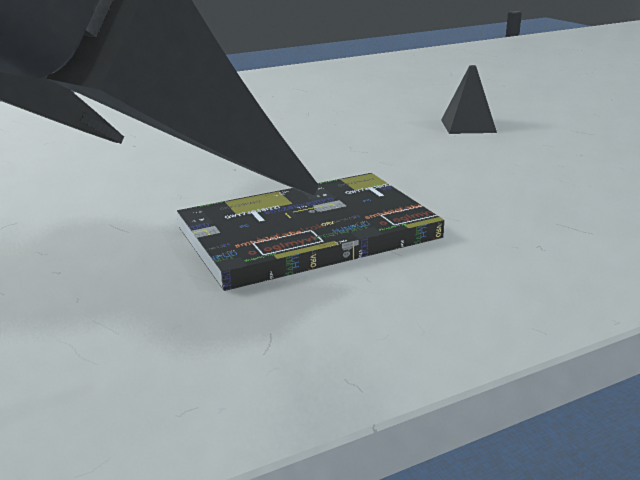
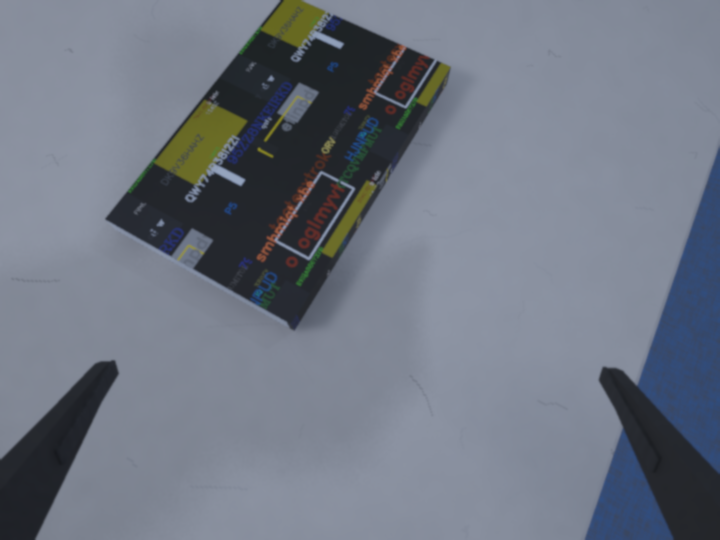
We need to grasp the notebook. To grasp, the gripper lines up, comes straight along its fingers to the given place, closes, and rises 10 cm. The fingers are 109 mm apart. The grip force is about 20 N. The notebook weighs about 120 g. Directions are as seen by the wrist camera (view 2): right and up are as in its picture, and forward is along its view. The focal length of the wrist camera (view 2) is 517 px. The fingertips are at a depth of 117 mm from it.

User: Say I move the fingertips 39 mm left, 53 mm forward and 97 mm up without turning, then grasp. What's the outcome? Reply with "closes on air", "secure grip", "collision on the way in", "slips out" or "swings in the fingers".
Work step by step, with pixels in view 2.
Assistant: Open fingertips: [75, 42] and [406, 47]
Their height above the table: 69 mm
Way in: clear.
Between the pads: nothing. They close 72 mm to the side of it.
Answer: closes on air
